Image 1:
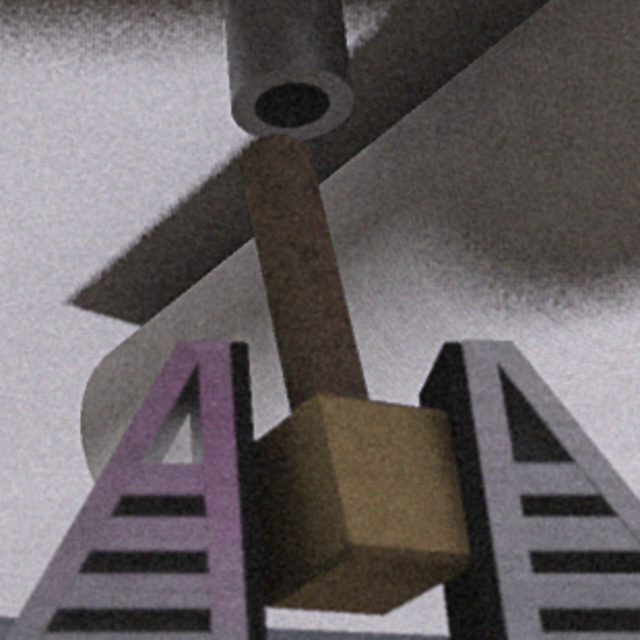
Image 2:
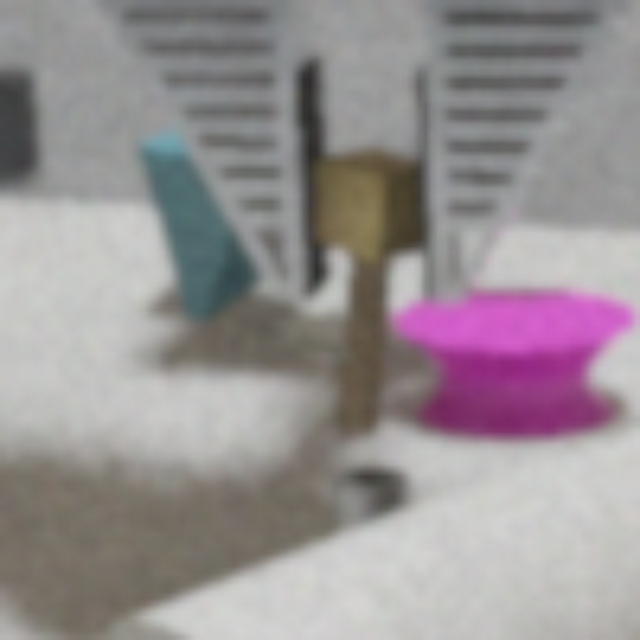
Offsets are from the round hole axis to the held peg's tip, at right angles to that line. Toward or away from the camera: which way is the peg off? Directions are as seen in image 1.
Toward the camera

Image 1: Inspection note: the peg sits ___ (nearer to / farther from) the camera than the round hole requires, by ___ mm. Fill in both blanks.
Nearer to, 1.7 mm

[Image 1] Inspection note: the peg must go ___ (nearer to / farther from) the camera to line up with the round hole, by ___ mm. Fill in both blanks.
Farther from, 1.7 mm

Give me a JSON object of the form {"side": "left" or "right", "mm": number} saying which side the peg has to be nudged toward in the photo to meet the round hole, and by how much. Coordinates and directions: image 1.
{"side": "right", "mm": 1.7}

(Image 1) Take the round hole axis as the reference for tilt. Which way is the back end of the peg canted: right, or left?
It's canted right.

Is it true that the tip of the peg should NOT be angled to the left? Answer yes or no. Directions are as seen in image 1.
yes

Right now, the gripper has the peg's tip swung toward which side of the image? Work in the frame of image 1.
Left
